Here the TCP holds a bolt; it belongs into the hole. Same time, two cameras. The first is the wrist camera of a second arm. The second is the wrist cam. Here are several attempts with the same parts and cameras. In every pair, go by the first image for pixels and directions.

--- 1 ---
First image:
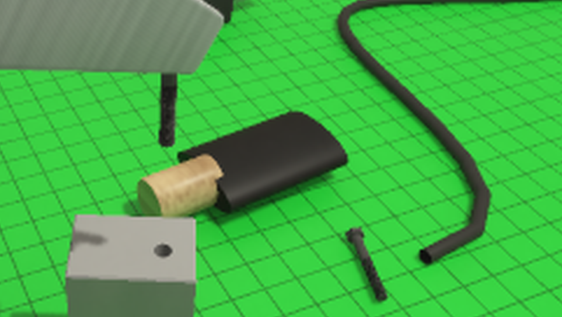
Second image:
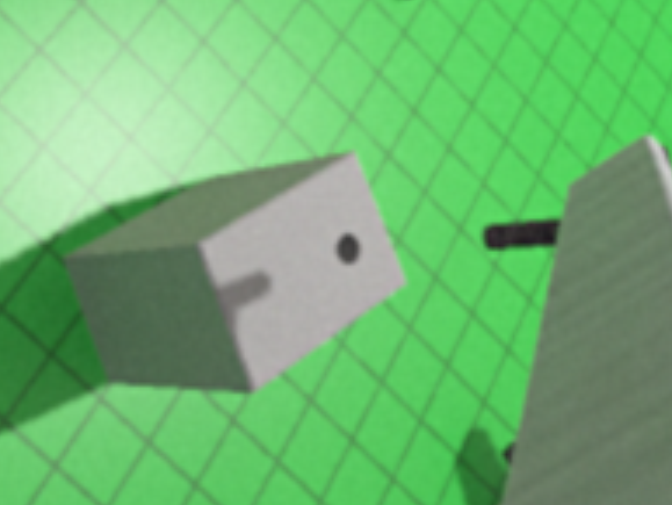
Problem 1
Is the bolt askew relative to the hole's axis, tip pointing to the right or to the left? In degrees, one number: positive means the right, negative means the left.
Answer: 0
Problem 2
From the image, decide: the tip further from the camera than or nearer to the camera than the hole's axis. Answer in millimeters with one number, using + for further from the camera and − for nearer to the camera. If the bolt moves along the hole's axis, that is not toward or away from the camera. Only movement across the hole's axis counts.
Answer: 0.0
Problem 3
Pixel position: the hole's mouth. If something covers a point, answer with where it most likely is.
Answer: (163, 250)
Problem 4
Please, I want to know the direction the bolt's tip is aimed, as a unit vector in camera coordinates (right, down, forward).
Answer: [0.01, 0.73, 0.68]

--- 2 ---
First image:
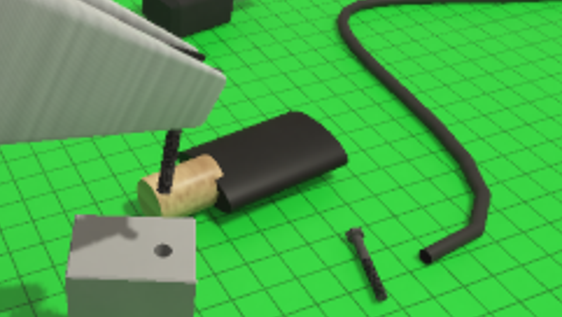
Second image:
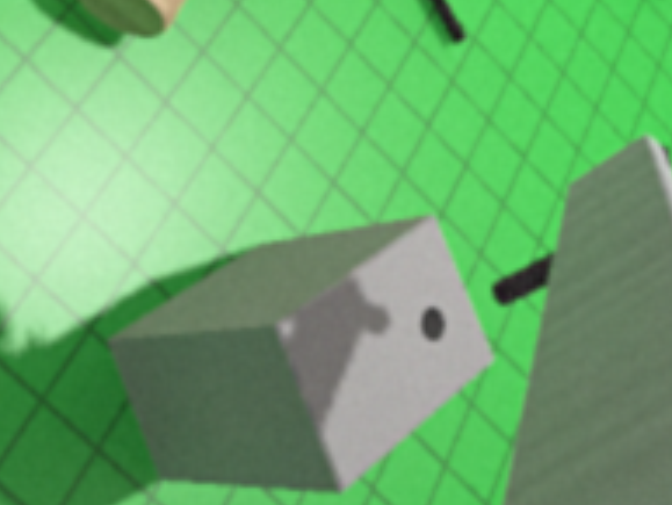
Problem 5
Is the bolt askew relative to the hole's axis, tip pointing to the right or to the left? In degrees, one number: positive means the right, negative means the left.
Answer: -7
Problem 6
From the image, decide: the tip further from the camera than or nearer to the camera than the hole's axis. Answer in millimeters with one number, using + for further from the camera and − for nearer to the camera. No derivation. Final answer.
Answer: +2.9
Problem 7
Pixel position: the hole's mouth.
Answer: (163, 250)
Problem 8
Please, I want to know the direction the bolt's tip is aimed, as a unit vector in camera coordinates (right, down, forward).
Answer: [-0.12, 0.85, 0.51]

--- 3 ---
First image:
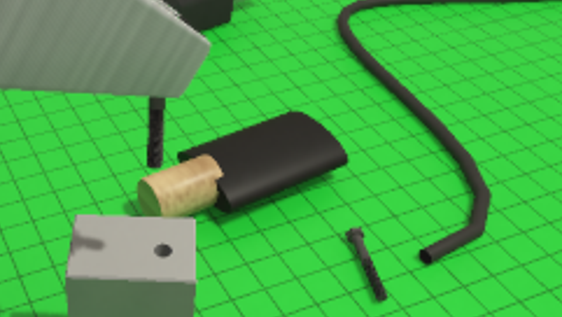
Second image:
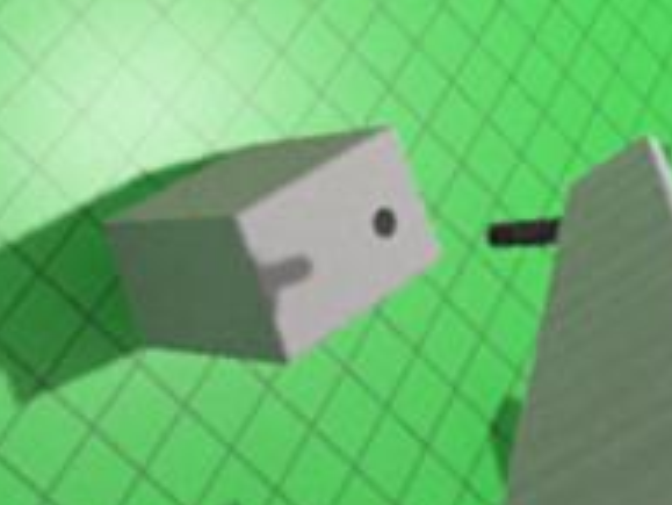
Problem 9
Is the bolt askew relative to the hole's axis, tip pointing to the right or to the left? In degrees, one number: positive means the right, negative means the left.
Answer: -1
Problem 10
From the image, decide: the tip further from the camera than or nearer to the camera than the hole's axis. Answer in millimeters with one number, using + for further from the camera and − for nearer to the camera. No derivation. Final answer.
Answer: -1.0
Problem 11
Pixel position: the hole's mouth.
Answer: (163, 250)
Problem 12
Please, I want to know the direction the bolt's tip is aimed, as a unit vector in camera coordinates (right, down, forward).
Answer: [0.00, 0.75, 0.66]

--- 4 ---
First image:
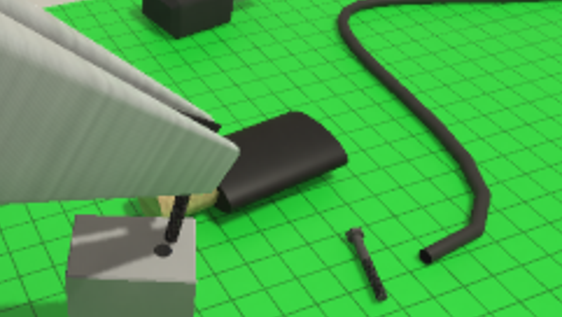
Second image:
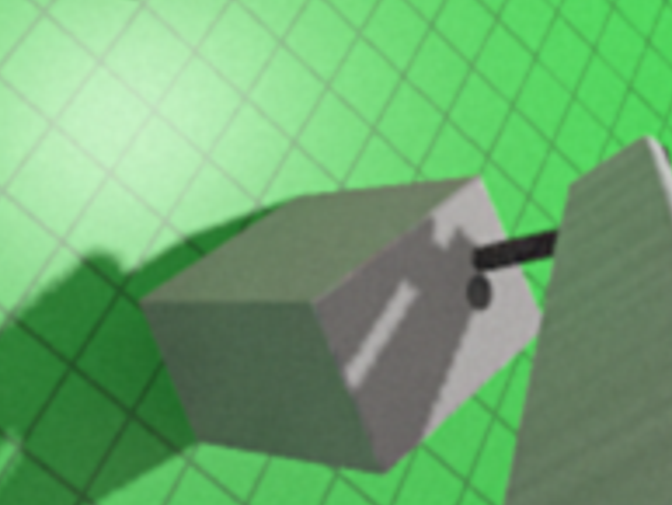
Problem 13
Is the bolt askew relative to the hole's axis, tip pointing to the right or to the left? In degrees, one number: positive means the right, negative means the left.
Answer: -10
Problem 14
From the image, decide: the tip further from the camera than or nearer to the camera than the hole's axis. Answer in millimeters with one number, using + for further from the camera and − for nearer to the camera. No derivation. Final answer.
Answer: +3.1
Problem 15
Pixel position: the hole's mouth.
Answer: (163, 250)
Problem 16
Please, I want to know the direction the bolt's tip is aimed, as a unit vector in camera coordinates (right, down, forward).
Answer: [-0.17, 0.75, 0.64]

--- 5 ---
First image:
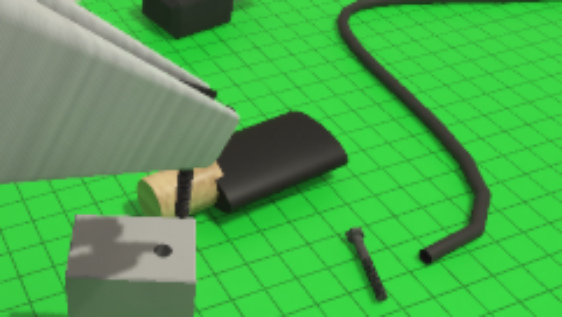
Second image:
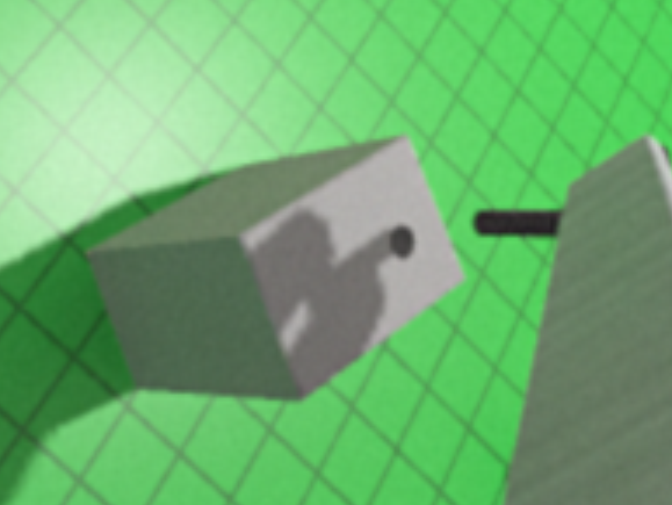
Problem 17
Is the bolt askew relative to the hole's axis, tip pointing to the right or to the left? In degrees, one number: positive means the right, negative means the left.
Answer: -1
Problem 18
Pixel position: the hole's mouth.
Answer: (163, 250)
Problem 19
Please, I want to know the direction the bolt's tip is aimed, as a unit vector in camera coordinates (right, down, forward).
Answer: [-0.01, 0.67, 0.74]

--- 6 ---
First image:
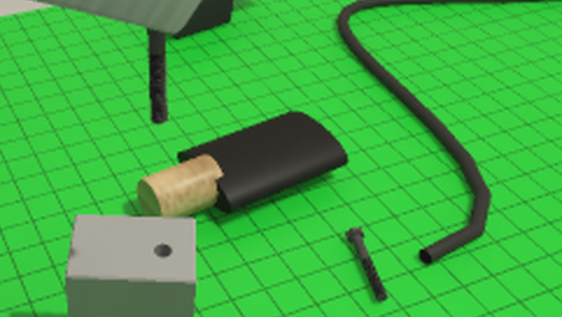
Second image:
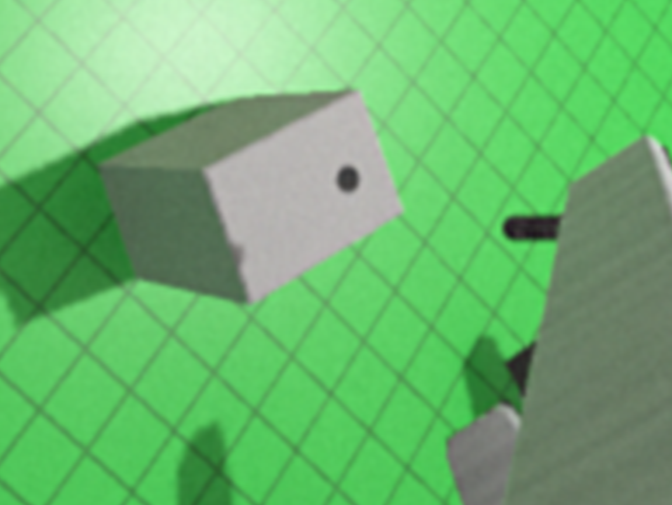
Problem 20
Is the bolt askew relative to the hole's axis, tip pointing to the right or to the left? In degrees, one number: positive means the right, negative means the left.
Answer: +3
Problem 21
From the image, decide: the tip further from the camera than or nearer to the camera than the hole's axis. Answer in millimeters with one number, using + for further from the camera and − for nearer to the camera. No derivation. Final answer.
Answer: -4.4
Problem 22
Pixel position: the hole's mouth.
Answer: (163, 250)
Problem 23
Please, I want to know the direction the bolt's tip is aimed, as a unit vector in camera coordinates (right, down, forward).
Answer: [0.05, 0.79, 0.61]
